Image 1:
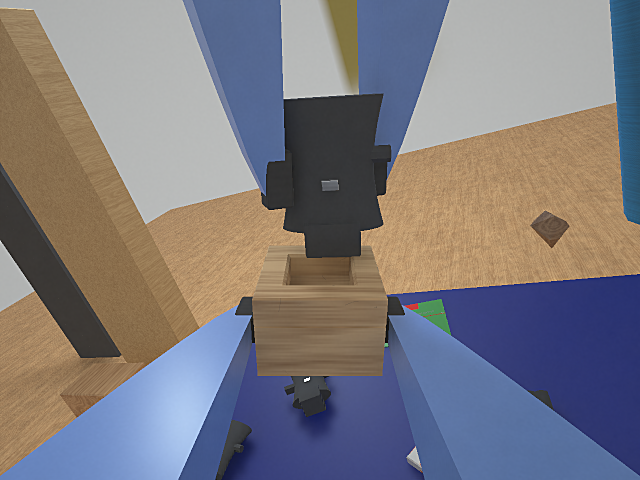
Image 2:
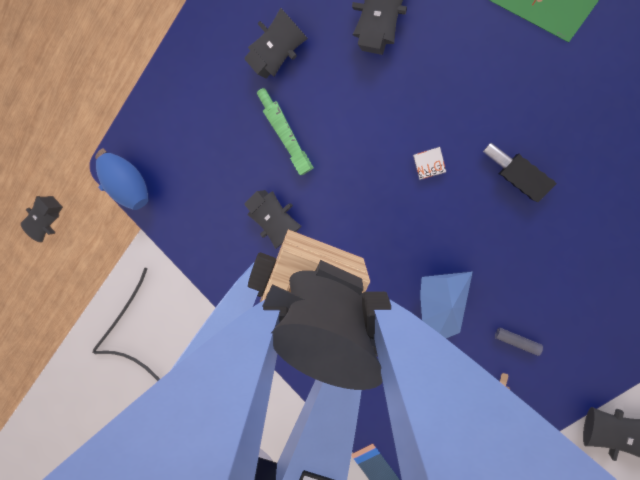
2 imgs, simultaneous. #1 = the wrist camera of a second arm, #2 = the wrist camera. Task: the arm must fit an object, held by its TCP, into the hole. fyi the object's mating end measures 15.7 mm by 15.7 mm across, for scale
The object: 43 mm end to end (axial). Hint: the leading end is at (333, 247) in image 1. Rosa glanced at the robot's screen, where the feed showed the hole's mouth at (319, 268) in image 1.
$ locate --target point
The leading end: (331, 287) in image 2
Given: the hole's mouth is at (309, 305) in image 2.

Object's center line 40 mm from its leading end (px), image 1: (327, 108)
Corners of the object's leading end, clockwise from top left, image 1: (311, 239), (357, 237), (359, 256), (307, 258)
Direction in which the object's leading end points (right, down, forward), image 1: [0.06, 0.93, 0.37]
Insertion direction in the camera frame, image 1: [0.00, 0.92, 0.38]
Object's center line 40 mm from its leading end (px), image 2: (327, 351)
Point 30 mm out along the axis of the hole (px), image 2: (306, 354)
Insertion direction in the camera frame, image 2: [0.00, -0.31, 0.95]
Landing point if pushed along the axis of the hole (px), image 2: (331, 285)
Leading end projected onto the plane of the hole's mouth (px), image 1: (333, 253)
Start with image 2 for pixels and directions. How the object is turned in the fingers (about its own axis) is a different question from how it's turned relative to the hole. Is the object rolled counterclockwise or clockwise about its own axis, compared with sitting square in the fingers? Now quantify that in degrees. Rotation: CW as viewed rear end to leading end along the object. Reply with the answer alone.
Clockwise, 25.3 degrees
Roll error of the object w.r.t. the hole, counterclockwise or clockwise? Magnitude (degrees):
Clockwise, 2.8 degrees
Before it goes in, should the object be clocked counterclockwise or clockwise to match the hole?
counterclockwise
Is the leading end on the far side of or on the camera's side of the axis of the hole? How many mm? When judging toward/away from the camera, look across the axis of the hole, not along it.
Camera's side, 8.0 mm
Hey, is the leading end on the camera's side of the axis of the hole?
Yes
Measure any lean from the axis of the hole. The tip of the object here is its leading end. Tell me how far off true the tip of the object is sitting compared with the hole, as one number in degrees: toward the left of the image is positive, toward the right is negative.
-2.8°
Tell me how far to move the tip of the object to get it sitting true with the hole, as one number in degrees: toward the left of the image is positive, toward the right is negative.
2.8°
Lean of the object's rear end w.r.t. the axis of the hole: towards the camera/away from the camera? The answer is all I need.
Towards
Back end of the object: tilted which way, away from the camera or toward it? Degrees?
Toward the camera, 2.0°
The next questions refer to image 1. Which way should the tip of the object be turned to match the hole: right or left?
Left
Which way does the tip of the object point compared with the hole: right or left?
Right
